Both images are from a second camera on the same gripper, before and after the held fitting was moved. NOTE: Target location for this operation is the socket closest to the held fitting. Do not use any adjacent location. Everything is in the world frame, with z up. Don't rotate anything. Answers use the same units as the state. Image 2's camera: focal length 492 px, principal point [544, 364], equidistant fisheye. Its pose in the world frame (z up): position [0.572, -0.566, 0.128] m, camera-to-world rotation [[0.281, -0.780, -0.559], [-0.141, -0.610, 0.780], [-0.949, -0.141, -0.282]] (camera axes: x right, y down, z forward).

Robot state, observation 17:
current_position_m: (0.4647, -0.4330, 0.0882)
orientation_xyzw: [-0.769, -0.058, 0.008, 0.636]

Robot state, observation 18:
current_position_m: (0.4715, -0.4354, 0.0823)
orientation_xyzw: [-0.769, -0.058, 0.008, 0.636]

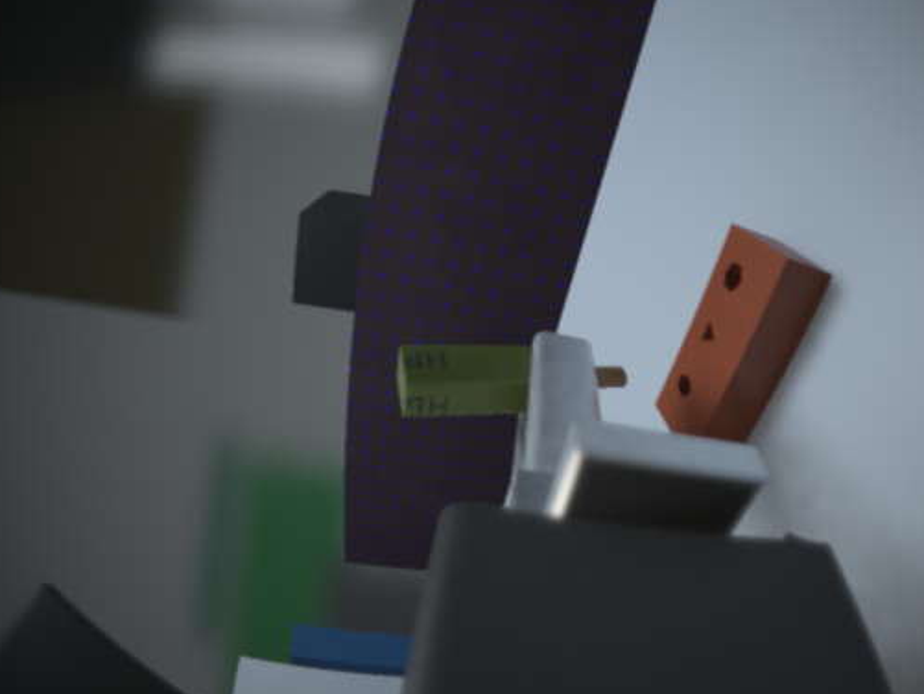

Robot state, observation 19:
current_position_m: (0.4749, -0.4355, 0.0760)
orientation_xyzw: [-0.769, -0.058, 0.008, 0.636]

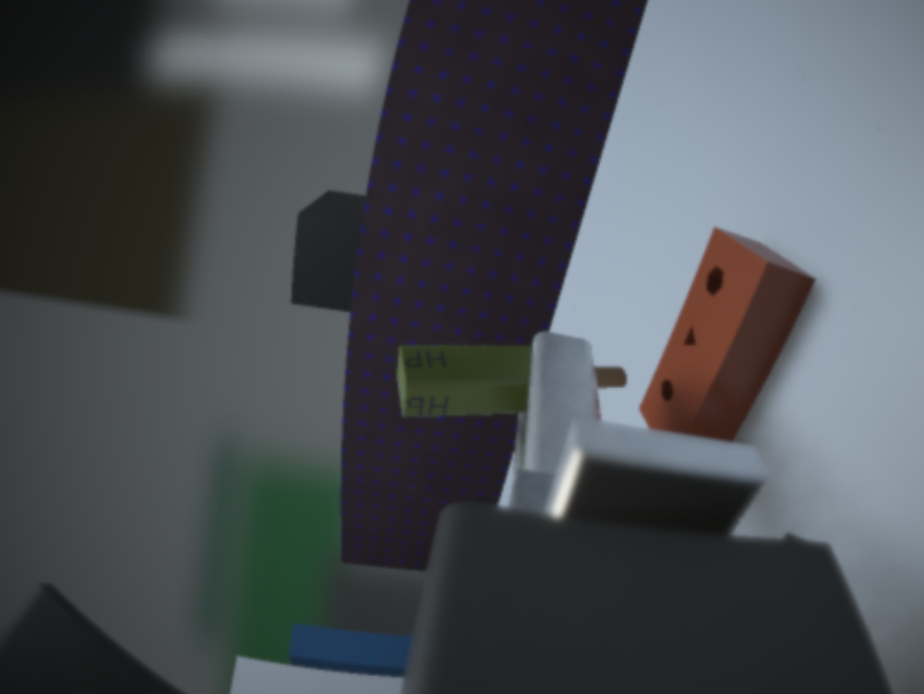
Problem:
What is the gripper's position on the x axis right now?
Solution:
0.4749 m
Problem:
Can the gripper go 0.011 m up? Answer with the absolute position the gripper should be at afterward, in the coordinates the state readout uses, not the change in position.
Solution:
(0.4749, -0.4355, 0.0870)
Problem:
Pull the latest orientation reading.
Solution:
[-0.769, -0.058, 0.008, 0.636]
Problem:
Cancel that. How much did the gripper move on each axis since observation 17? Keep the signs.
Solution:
(0.0102, -0.0025, -0.0122)
